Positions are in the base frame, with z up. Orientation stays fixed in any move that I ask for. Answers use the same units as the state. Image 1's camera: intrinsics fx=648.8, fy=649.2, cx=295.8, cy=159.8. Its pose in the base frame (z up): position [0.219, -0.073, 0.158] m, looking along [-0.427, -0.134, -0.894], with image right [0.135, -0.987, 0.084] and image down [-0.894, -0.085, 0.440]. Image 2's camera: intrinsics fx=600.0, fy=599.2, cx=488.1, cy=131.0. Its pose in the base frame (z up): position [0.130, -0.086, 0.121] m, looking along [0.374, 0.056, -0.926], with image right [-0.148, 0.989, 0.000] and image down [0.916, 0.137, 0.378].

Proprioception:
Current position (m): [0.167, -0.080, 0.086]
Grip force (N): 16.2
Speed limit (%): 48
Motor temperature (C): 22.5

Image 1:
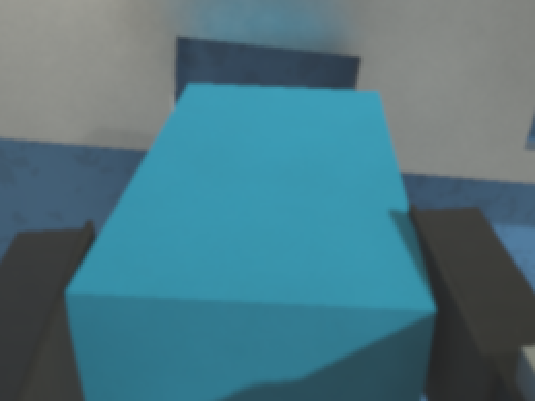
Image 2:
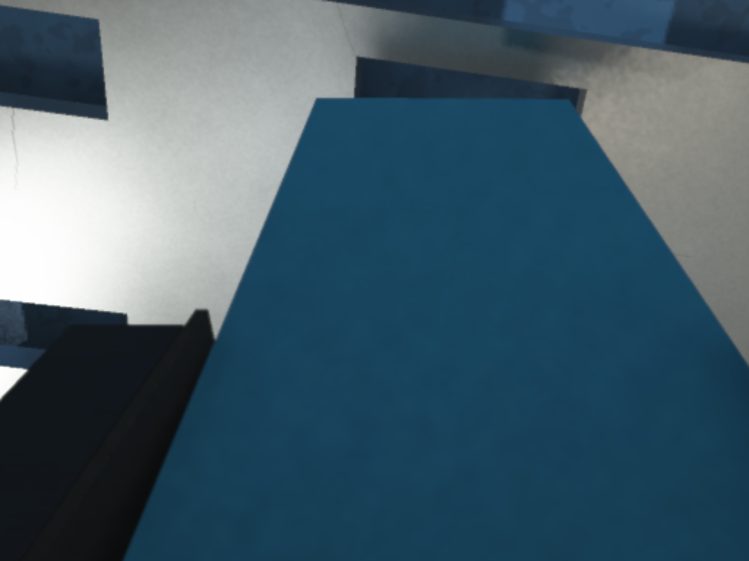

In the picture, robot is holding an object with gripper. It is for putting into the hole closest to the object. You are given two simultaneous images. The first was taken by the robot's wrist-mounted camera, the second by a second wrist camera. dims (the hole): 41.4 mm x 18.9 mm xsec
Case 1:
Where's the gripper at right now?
[0.167, -0.080, 0.086]
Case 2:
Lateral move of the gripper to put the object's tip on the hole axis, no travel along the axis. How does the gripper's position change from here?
[0.002, 0.003, 0.000]
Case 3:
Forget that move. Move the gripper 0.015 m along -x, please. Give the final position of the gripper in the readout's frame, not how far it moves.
[0.152, -0.080, 0.086]
